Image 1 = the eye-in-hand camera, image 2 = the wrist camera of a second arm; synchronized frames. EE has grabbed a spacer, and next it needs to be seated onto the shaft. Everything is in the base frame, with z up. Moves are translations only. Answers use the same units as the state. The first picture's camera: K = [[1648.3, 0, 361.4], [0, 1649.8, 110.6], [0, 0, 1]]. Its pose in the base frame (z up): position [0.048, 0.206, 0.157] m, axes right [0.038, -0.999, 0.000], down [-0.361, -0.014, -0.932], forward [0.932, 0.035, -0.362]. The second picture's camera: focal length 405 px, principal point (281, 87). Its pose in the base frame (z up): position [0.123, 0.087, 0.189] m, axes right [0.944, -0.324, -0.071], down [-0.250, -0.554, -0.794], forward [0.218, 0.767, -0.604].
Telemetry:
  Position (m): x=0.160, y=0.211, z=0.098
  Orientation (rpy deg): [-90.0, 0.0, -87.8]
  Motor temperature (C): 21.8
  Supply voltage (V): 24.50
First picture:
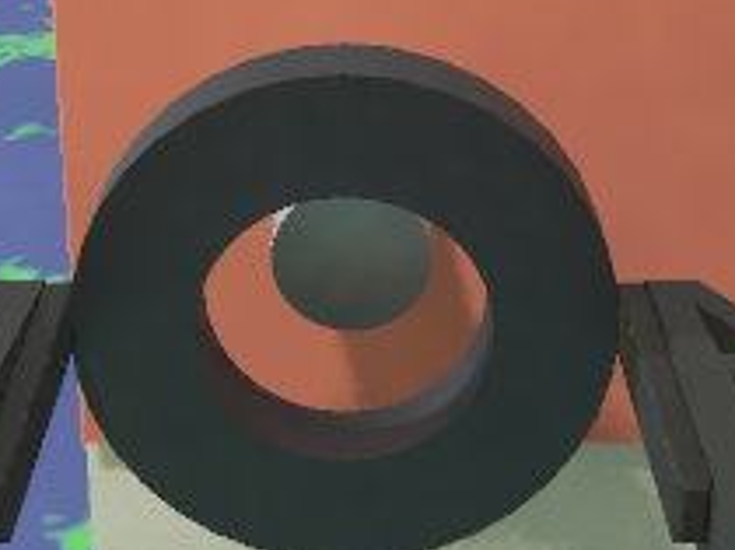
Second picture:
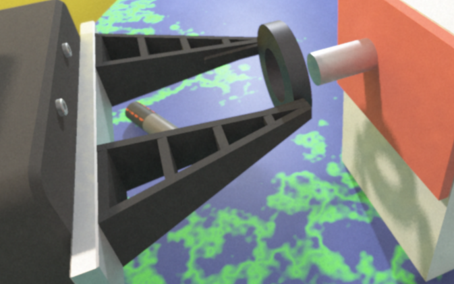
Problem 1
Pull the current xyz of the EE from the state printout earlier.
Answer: x=0.160, y=0.211, z=0.098
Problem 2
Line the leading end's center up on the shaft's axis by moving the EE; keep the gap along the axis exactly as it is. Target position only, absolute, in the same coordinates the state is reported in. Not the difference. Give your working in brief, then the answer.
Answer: Now at x=0.160, y=0.211, z=0.098
Move by x=0.000, y=0.000, z=-0.002
x: 0.160 + 0.000 = 0.160
y: 0.211 + 0.000 = 0.211
z: 0.098 - 0.002 = 0.096
So: x=0.160, y=0.211, z=0.096
